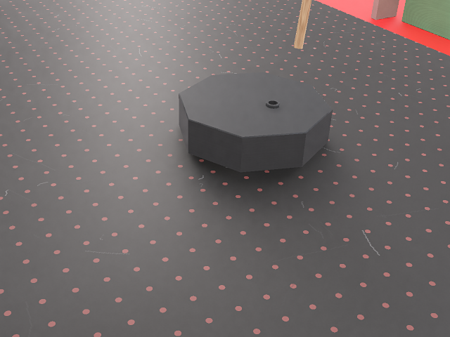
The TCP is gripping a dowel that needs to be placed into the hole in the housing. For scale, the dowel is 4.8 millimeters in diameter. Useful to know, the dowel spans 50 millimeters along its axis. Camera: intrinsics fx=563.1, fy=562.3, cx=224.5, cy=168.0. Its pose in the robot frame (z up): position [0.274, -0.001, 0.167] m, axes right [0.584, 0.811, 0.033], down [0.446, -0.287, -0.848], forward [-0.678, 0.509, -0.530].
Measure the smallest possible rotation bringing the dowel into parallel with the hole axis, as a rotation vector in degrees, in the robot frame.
[7, 1, 0]
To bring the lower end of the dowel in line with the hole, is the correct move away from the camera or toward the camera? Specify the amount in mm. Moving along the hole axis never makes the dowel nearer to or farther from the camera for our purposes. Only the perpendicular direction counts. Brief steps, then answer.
Leading end at [298, 47], hole at [273, 102]
Gap along the axis ≈ 39.2 mm
Pushed straight in, it lands at [291, 113]
Its miss has a component of 8.8 px toward the camera
Scale that way ≈ 0.74 px/mm
Offset = 8.8 / 0.74 = 11.9 mm
Final answer: away, 11.9 mm
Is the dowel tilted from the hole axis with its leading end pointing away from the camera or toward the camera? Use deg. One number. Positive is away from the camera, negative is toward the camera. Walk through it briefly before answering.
If it were straight, the dowel would be seen about 71° from end-on
It's seen about 77° from end-on
Its tail end leans 77 - 71 = 6° away from the camera, so its leading end points toward the camera
Final answer: -6
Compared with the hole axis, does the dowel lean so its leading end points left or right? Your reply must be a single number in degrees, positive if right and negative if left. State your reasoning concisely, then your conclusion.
Leading end at [298, 47]
20 mm back along its center line: [305, 9]
If it were straight, that would be at [302, 10]
The difference has a component of 3.1 px right
At about 1.93 px/mm, that's 3.1 / 1.93 = 1.6 mm
Its tail end leans asin(1.6 / 20) = 5° that way, so its leading end points left
Final answer: -5
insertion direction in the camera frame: [-0.03, 0.85, 0.53]
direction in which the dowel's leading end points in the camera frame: [-0.12, 0.89, 0.45]
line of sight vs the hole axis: 65°
